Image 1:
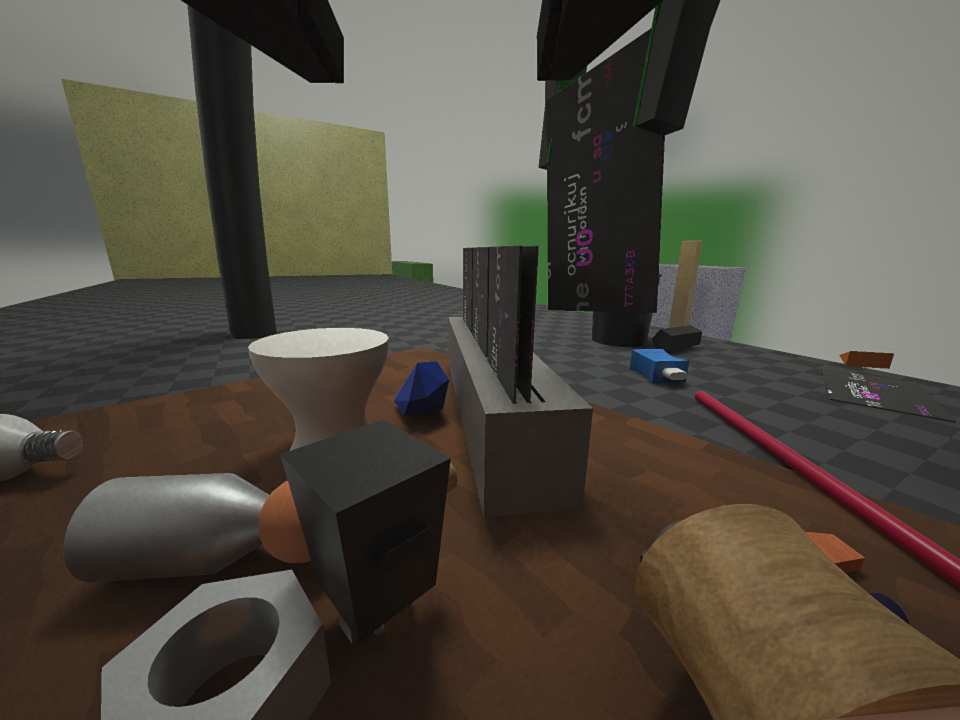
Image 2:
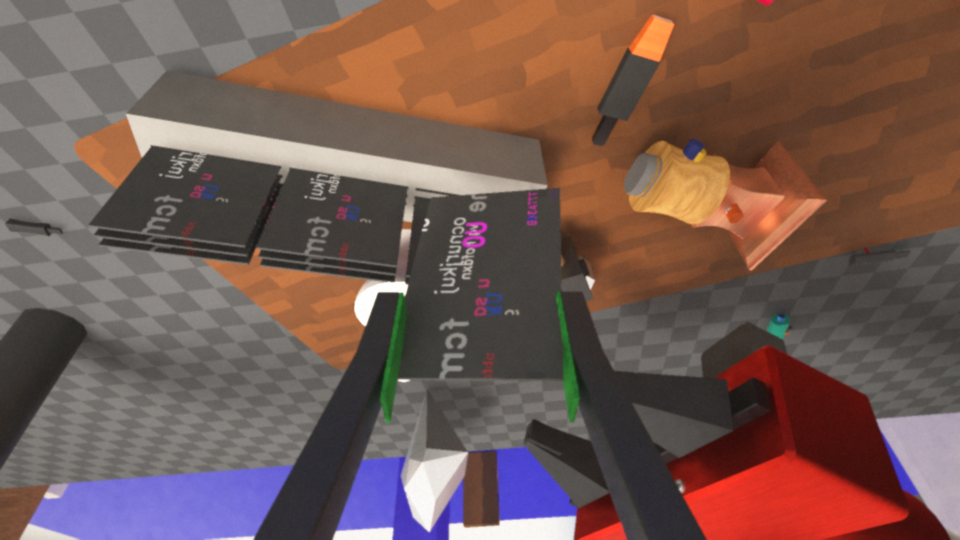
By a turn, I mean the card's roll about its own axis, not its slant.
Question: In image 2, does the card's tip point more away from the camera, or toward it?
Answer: away
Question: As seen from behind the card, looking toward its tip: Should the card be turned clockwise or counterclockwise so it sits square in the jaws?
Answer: clockwise
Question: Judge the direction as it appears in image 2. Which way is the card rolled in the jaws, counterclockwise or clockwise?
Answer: counterclockwise
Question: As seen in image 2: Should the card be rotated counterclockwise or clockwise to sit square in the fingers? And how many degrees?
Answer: clockwise, 10 degrees
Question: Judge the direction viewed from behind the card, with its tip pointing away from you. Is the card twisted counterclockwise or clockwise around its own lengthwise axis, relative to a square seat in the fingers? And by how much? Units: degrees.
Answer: counterclockwise, 10 degrees
